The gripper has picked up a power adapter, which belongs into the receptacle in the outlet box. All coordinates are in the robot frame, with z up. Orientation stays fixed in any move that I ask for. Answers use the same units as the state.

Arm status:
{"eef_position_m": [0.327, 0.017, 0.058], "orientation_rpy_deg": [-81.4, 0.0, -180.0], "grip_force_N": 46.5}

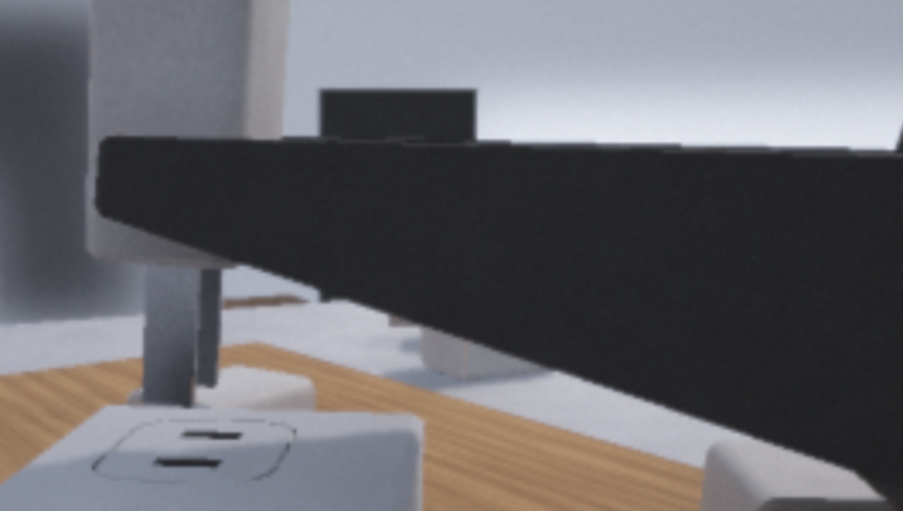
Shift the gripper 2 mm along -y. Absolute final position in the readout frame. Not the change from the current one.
[0.327, 0.015, 0.058]
